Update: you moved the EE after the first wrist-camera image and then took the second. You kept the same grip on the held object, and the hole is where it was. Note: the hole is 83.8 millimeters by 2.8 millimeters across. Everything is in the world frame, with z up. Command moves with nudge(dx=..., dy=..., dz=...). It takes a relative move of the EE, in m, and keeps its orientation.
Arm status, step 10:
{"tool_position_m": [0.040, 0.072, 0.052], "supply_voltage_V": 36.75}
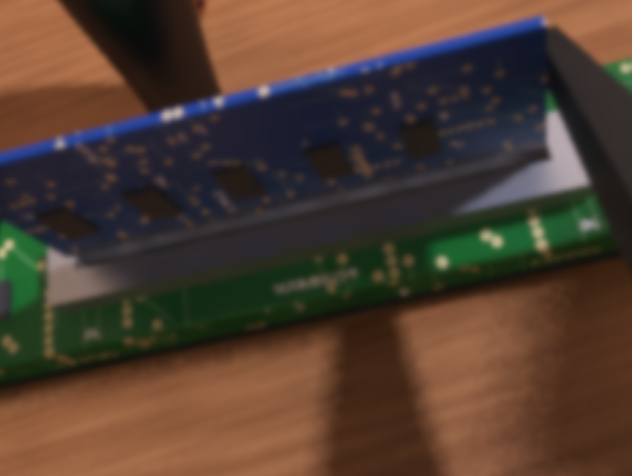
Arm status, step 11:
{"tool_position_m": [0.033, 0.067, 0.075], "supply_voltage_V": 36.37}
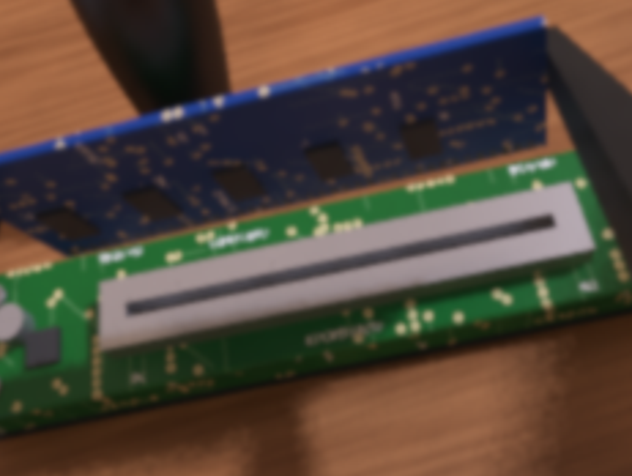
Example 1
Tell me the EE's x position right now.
0.033 m
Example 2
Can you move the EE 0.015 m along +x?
nudge(dx=0.015, dy=0.000, dz=0.000)
